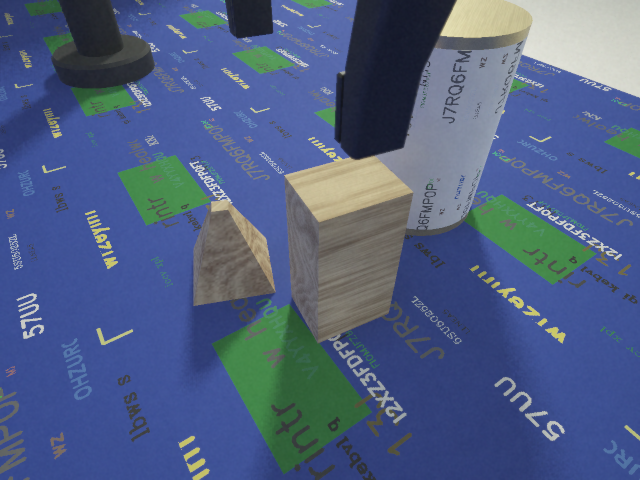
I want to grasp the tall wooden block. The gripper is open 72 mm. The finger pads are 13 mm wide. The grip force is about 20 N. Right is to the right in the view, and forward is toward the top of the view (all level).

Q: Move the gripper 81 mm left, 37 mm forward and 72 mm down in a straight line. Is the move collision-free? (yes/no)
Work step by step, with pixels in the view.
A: Path of the gripper's tip: (297, 75) to (131, 194)
Height above the table: 118 mm to 46 mm
Nothing is in the way.
Answer: yes
